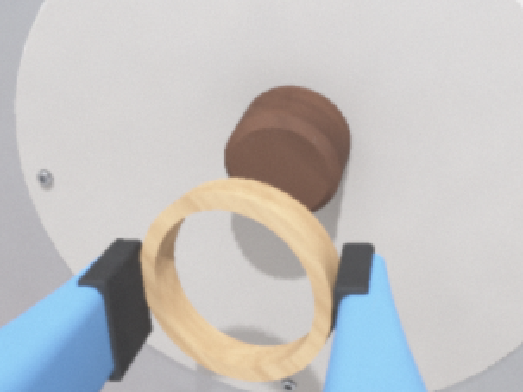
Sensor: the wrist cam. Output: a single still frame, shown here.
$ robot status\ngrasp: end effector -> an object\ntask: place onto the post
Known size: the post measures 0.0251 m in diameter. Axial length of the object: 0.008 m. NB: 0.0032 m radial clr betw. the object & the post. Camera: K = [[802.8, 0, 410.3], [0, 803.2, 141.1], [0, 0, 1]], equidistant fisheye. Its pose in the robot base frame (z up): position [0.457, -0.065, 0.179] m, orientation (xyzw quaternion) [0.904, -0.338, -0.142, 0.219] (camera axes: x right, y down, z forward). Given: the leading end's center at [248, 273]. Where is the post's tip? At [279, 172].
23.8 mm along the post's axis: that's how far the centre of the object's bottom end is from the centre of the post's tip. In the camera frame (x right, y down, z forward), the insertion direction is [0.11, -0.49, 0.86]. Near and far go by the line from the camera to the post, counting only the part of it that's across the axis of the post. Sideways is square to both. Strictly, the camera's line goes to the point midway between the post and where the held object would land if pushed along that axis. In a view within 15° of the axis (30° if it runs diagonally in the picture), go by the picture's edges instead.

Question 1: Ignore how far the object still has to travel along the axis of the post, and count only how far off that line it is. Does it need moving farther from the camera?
No.
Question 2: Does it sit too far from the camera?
Yes.
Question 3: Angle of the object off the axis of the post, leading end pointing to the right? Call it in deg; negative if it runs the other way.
11.3
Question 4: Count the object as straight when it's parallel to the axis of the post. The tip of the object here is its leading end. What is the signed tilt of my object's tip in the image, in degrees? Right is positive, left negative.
11.3°
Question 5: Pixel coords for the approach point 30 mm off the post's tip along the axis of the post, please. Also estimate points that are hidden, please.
[237, 262]
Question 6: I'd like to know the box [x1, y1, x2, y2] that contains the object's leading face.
[160, 177, 344, 359]
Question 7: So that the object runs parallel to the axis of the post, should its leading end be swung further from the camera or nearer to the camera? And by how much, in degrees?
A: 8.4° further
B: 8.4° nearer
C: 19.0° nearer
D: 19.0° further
B
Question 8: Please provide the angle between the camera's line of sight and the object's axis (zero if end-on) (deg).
35.9
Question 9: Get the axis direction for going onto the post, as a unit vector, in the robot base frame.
[0.00, 0.00, -1.00]
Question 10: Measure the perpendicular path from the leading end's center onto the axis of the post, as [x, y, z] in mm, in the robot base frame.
[5.5, 5.1, 0.0]
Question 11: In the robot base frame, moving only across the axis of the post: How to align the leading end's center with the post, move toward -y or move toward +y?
+y
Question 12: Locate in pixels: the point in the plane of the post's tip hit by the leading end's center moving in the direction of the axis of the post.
[279, 202]
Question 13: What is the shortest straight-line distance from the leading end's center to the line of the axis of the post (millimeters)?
7.5
